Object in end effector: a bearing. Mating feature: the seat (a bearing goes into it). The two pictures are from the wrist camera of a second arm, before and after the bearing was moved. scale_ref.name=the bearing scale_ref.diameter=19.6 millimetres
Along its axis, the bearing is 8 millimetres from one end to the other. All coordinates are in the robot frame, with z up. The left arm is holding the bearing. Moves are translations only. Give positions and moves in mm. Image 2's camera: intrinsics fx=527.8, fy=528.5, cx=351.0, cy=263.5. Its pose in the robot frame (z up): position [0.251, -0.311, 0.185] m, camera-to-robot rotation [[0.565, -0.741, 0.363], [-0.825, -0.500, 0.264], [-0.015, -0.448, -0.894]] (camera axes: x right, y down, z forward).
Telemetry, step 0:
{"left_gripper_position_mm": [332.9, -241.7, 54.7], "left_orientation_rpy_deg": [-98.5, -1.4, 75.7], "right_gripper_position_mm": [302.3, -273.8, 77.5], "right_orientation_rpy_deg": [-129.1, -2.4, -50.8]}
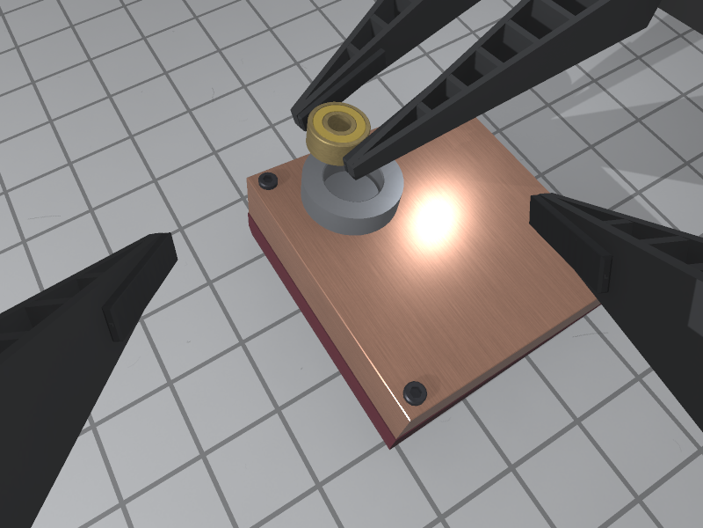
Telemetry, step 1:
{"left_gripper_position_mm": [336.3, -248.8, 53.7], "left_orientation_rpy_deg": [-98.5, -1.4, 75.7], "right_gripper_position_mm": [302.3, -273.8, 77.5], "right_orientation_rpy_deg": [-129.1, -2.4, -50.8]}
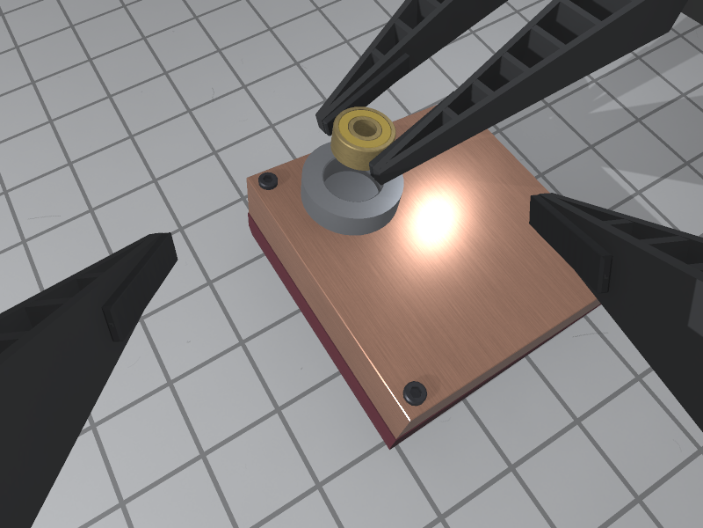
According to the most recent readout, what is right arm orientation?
[-129.1, -2.4, -50.8]
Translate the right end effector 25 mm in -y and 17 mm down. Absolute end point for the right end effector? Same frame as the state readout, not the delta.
[302.3, -298.8, 60.5]
